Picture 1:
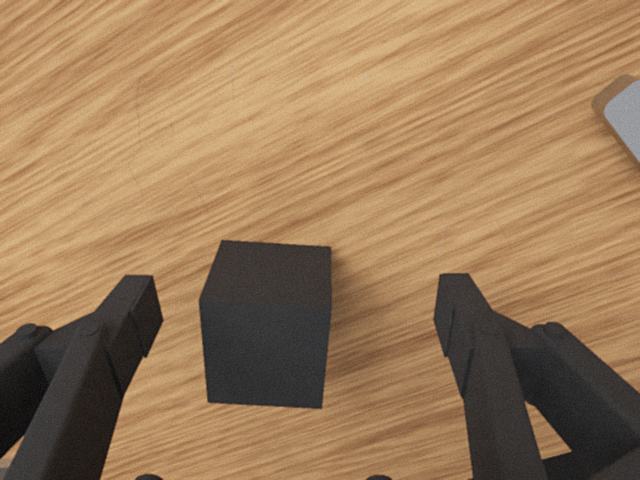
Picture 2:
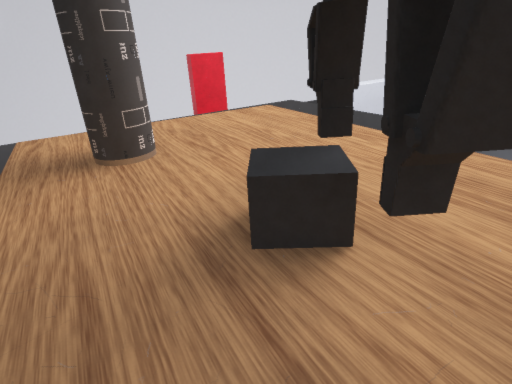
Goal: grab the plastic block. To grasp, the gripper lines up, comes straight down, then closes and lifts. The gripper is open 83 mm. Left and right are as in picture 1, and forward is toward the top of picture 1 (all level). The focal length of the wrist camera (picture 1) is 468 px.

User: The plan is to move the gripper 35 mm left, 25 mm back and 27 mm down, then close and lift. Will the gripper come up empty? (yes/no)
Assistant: yes
